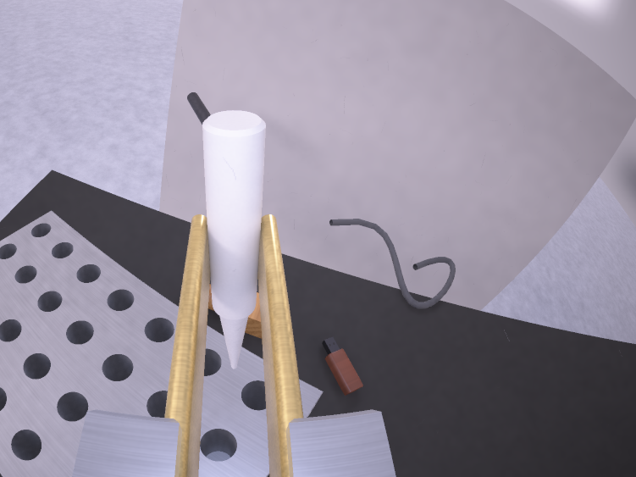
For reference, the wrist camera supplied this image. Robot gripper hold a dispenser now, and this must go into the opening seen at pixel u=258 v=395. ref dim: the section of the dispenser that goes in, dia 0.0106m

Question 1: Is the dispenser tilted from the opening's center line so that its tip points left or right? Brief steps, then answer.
Tip at [234, 366]
50 mm back along its center line: [234, 288]
If it were straight, that would be at [240, 292]
The difference has a component of 7.0 px left
At about 3.31 px/mm, that's 7.0 / 3.31 = 2.1 mm
Its tail end leans asin(2.1 / 50) = 2° that way, so its tip points right
So: Right
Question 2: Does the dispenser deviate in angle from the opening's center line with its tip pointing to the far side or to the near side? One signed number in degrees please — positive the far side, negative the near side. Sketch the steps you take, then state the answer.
If it were straight, the dispenser would be seen about 27° from end-on
It's seen about 29° from end-on
Its tail end leans 29 - 27 = 2° to the far side, so its tip points to the near side
So: -2
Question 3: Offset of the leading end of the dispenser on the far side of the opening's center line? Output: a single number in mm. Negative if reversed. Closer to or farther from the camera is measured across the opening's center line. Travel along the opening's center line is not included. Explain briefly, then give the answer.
Tip at [234, 366], opening at [258, 395]
Gap along the axis ≈ 10.3 mm
Pushed straight in, it lands at [233, 377]
Its miss has a component of 14.4 px to the far side
Scale that way ≈ 2.06 px/mm
Offset = 14.4 / 2.06 = 7.0 mm
So: +7.0
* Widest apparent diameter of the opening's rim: 34 px
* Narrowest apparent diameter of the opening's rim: 30 px
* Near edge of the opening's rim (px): [256, 410]
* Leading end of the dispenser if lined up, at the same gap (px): [260, 385]
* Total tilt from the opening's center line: 3°
